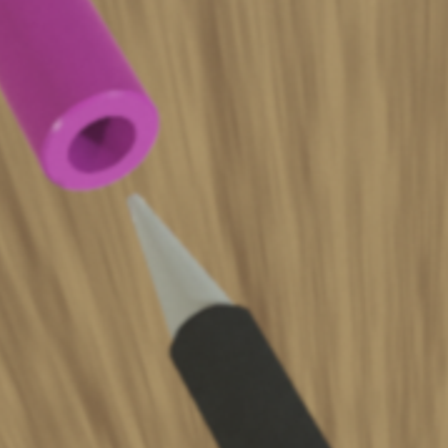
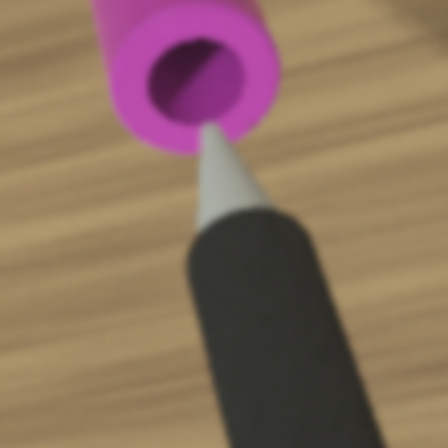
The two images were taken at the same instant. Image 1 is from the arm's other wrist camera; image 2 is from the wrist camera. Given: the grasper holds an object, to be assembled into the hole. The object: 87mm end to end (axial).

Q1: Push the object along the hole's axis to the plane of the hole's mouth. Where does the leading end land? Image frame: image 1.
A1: (102, 144)

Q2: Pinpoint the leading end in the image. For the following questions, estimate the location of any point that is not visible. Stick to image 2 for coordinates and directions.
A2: (210, 131)

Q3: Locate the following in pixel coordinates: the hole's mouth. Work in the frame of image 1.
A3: (102, 144)

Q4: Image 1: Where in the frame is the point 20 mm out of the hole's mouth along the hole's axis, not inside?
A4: (186, 293)

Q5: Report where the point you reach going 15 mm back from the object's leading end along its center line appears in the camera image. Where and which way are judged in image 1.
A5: (199, 315)

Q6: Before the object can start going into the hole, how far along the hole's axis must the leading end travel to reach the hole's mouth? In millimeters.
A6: 7.7 mm

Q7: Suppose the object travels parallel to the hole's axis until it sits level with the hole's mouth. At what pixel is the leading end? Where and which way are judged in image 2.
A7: (196, 82)

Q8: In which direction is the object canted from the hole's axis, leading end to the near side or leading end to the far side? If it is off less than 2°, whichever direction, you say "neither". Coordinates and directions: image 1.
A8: neither

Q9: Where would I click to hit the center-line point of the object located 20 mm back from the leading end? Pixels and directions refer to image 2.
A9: (256, 283)

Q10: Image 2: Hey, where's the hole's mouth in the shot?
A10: (196, 82)

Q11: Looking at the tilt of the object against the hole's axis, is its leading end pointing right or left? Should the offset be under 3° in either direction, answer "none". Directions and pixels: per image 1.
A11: none

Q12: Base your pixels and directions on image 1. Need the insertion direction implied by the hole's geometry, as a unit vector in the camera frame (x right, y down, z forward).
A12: [-0.41, -0.80, 0.44]

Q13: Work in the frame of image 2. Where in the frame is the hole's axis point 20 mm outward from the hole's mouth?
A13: (237, 220)

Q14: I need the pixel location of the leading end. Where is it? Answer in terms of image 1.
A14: (133, 199)
